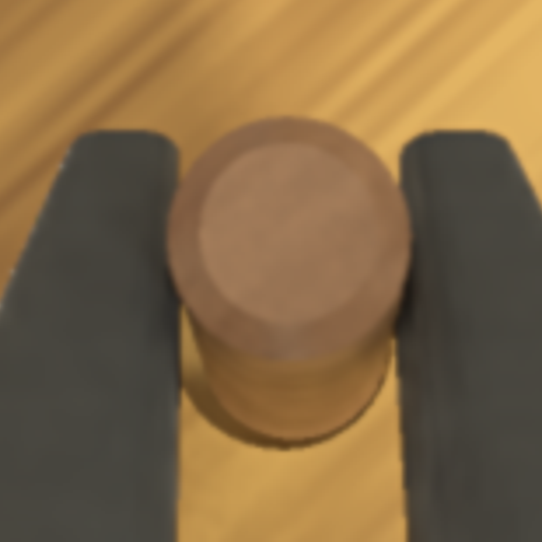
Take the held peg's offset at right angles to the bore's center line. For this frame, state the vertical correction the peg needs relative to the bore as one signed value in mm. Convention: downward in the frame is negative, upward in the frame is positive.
+1.0 mm
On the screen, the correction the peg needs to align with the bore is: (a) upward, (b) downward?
(a) upward
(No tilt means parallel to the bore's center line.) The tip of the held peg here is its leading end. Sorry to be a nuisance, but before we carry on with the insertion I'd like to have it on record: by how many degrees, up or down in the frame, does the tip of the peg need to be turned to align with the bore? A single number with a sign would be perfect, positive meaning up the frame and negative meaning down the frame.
+2°
